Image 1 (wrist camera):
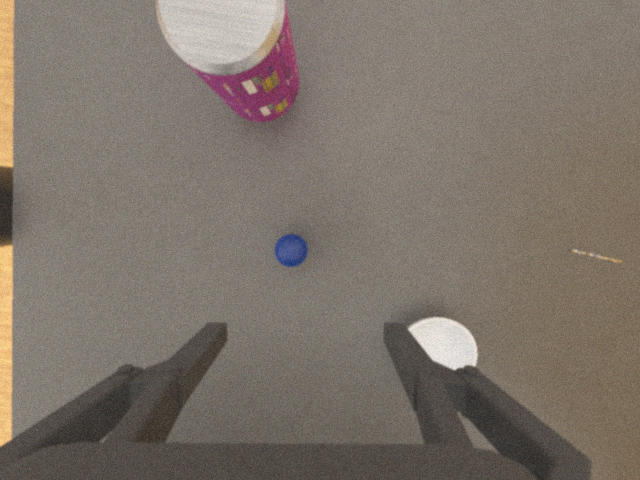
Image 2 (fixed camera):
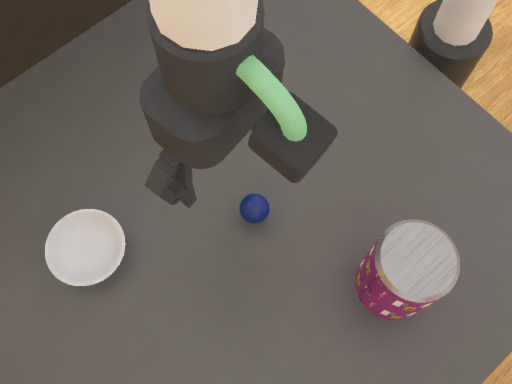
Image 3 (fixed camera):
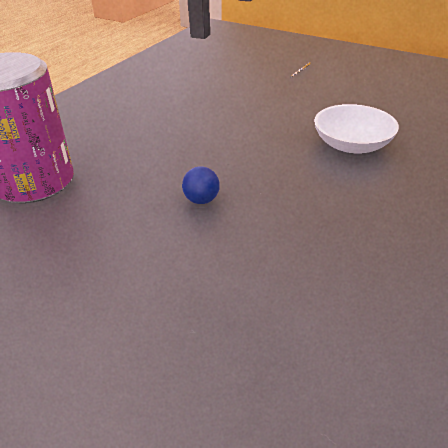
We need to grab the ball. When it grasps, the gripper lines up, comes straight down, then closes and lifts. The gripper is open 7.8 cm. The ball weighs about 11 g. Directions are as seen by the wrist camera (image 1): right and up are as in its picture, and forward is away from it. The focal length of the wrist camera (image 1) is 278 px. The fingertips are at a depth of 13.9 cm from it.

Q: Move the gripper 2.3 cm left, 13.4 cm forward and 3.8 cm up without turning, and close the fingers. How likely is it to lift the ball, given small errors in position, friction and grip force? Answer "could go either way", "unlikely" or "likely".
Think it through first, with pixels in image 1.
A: Open fingertips: (249, 248) and (328, 248)
Their height above the table: 1.3 cm
Way in: clear.
The fingers overlap it by 1.9 cm from their tips.
Width at the pads: 3.2 cm
Once gripped, the pads press on it head-on.
Weight: about 11 g
Center of mass: (291, 250), 0.1 cm horizontally from the middle of where it's gripped
The pads can hold that.
Answer: likely

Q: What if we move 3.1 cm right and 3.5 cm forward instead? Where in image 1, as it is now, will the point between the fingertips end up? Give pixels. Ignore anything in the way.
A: (357, 313)

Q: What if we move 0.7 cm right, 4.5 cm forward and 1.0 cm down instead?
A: (319, 324)

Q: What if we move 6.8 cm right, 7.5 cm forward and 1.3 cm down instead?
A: (398, 316)

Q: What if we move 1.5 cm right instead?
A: (334, 332)

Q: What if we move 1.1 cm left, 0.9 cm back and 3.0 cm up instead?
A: (280, 274)

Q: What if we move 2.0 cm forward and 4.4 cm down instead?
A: (307, 397)

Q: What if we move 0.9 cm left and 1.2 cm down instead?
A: (286, 355)
